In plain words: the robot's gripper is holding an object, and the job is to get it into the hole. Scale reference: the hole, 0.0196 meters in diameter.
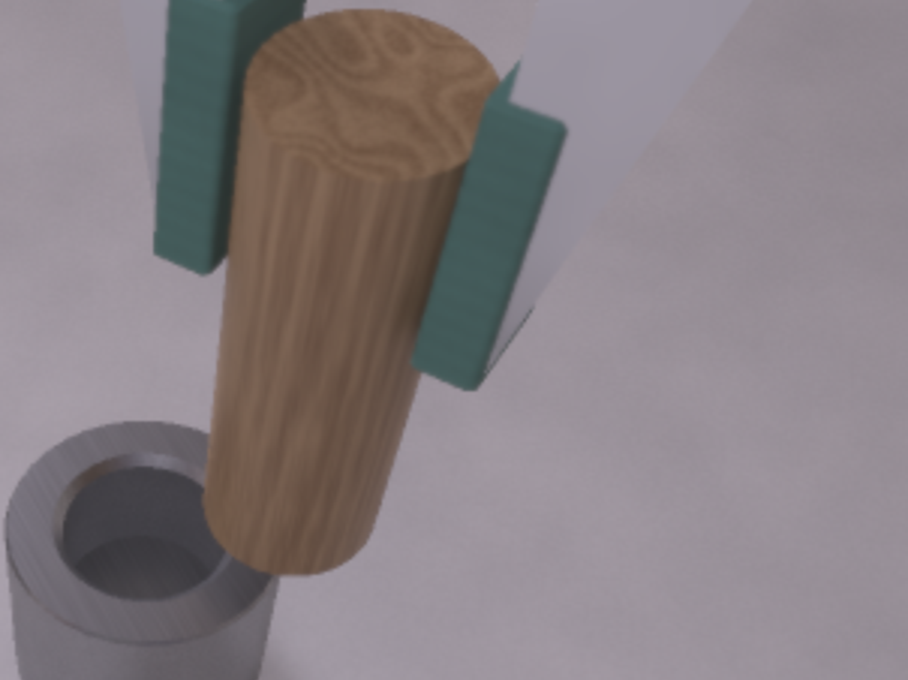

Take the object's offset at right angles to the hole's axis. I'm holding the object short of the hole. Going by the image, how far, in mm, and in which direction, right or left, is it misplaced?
16.0 mm, right
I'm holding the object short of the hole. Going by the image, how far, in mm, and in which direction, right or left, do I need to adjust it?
16.0 mm, left
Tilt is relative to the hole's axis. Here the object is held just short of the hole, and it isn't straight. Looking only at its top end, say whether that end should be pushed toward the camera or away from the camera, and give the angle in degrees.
Away from the camera, 4°
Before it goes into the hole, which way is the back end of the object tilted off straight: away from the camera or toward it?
The back end is tilted 4° toward the camera.
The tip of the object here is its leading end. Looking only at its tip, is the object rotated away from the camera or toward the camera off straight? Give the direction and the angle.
Away from the camera, 4°
